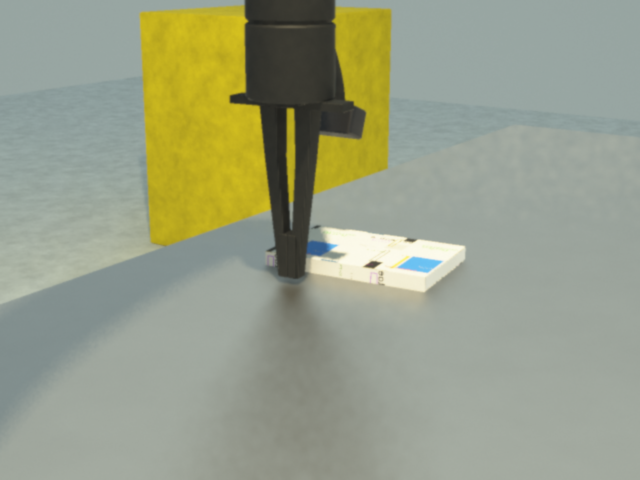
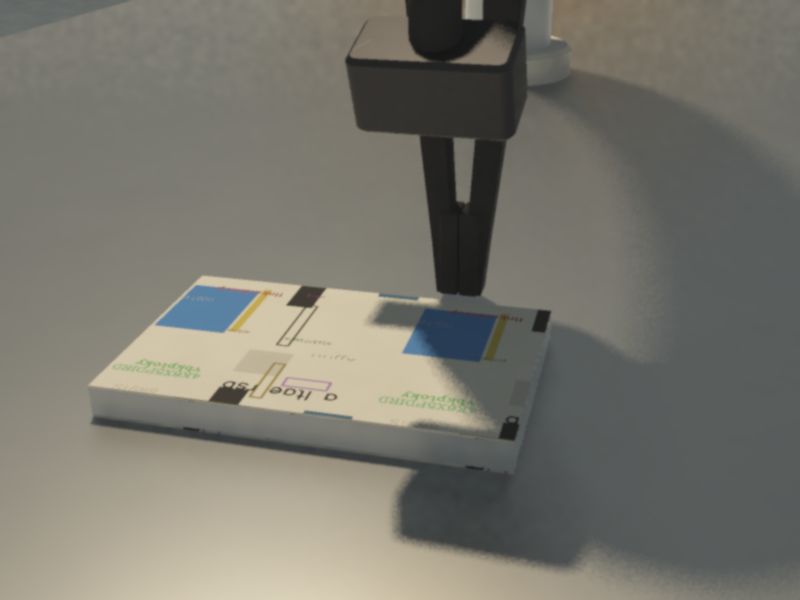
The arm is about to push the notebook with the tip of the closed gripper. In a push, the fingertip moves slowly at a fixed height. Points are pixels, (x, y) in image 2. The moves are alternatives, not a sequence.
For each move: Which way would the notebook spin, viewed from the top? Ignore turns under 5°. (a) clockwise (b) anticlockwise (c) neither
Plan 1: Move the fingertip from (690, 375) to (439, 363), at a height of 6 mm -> c
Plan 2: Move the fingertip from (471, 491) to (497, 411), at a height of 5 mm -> b
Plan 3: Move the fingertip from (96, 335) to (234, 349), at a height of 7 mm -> c
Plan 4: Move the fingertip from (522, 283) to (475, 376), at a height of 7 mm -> a
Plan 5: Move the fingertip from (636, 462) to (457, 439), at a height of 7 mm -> a
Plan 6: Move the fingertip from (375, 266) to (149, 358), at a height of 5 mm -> b
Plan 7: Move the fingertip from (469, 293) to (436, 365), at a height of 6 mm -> a
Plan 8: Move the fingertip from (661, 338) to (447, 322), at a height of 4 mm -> b
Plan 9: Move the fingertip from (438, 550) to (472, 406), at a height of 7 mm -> b
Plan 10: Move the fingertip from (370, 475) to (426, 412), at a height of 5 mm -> b
